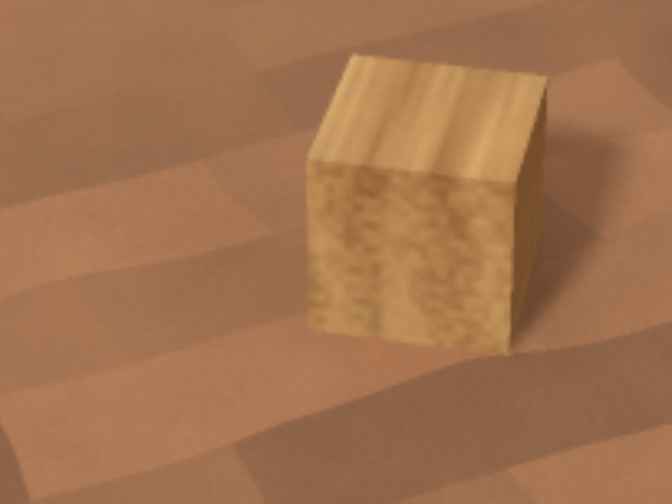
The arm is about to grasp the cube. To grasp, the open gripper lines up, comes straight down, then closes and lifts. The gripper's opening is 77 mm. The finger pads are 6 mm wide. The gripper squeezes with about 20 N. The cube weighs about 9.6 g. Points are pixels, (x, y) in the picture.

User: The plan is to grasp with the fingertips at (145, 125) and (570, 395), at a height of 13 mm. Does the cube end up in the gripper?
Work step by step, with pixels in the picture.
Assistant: Way in: clear.
The fingers overlap it by 12 mm from their tips.
They only catch its edge, so the first finger pushes it aside.
Answer: No.
